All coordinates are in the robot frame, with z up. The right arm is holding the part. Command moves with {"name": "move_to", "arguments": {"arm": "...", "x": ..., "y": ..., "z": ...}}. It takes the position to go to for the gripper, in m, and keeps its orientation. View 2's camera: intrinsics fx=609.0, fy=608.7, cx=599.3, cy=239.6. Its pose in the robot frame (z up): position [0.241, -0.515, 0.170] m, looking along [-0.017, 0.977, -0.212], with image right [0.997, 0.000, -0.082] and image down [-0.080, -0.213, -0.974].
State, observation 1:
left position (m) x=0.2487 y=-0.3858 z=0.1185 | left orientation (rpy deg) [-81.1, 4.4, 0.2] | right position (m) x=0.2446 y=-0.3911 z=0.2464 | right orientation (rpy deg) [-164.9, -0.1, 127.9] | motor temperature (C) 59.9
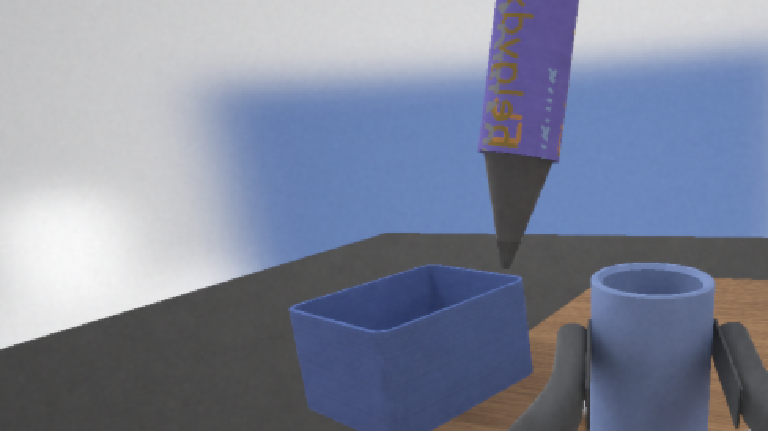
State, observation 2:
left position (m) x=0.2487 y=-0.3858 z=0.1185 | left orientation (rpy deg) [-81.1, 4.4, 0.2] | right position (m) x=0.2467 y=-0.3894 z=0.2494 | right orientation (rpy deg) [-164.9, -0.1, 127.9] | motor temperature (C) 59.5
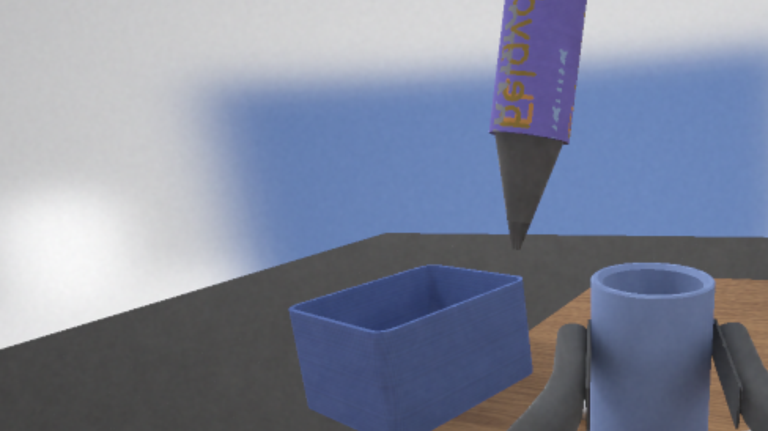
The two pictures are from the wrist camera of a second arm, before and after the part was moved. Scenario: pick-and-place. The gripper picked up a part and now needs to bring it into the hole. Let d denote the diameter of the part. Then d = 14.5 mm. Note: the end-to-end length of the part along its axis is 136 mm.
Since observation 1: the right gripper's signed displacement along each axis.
x=0.0021 y=0.0017 z=0.0030

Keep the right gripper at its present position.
{"name": "move_to", "arguments": {"arm": "right", "x": 0.2467, "y": -0.3894, "z": 0.2494}}
